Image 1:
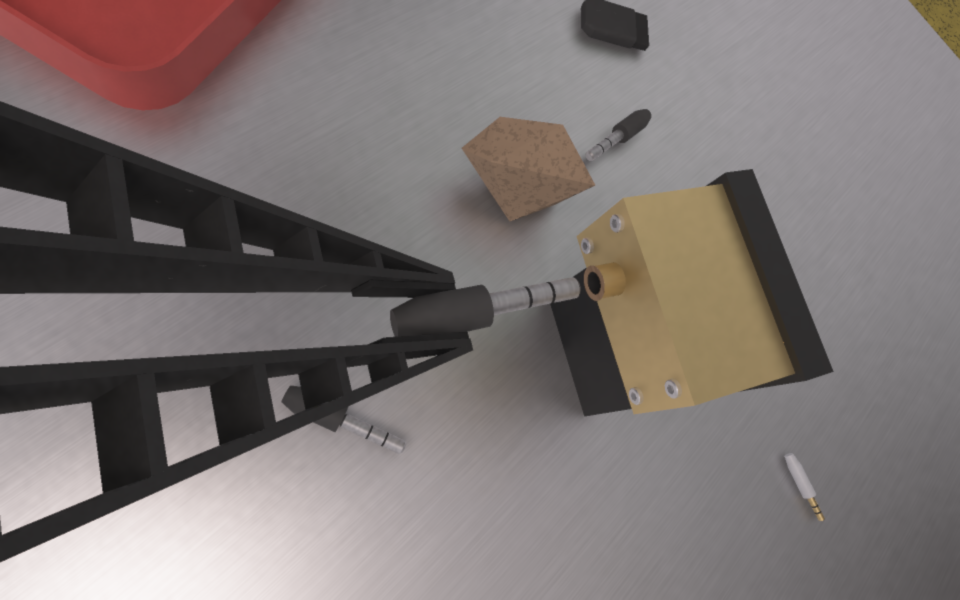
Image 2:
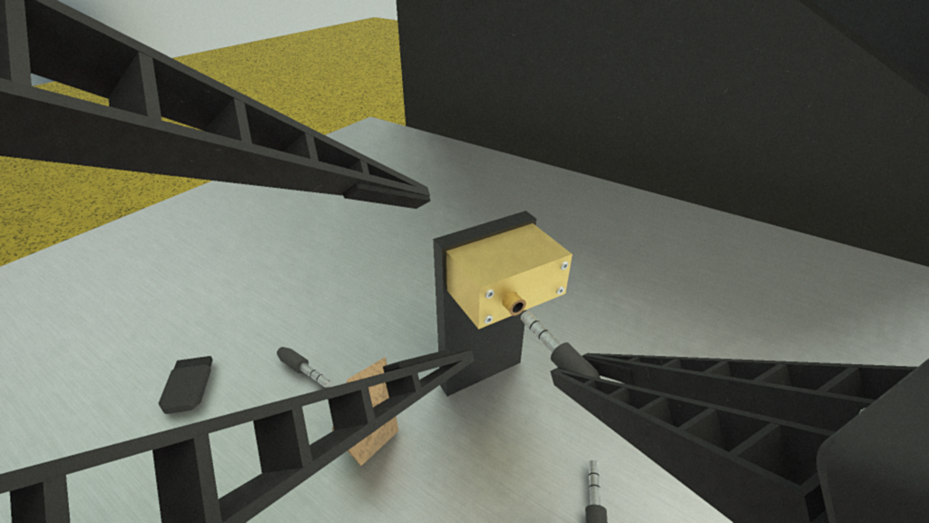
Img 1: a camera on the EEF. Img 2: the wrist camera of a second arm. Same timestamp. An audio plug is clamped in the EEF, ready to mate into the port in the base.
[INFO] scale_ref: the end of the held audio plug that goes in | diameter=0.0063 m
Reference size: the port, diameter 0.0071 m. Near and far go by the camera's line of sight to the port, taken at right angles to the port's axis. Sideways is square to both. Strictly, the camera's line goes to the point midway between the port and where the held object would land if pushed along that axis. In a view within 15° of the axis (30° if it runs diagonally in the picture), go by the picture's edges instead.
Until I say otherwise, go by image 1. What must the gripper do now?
It's lined up and straight, so slide it straight in.

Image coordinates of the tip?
(576, 287)

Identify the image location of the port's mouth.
(594, 283)

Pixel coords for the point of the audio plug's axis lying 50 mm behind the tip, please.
(416, 319)

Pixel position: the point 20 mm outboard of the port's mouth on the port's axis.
(535, 294)

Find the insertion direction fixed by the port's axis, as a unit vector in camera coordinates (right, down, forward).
[0.92, -0.18, 0.35]

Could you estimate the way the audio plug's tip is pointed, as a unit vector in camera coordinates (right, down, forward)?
[0.92, -0.18, 0.35]

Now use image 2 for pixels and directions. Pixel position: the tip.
(524, 314)

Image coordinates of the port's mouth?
(517, 307)

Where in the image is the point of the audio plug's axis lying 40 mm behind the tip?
(574, 366)

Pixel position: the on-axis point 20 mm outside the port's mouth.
(540, 330)

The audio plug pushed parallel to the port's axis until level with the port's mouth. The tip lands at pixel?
(517, 307)

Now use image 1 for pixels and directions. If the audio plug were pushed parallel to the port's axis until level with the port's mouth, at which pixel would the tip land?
(593, 283)
